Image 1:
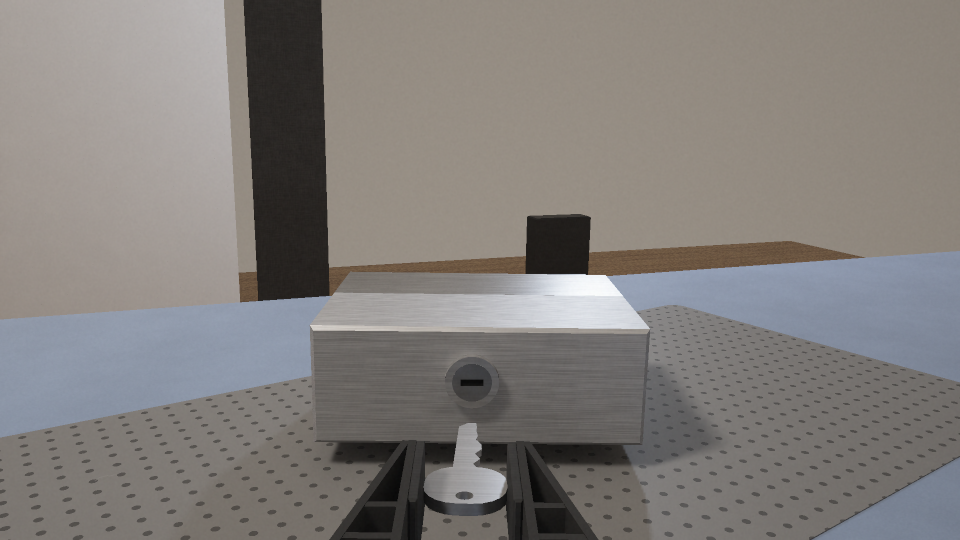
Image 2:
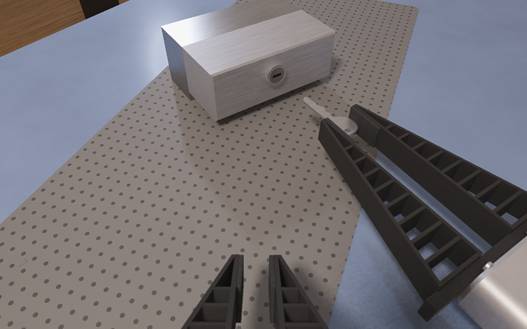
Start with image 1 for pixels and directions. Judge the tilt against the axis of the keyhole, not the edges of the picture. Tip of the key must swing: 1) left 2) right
1
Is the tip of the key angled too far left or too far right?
Too far right
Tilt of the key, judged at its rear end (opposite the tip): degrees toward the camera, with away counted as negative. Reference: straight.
3°
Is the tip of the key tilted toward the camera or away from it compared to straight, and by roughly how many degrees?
Away from the camera, 3°
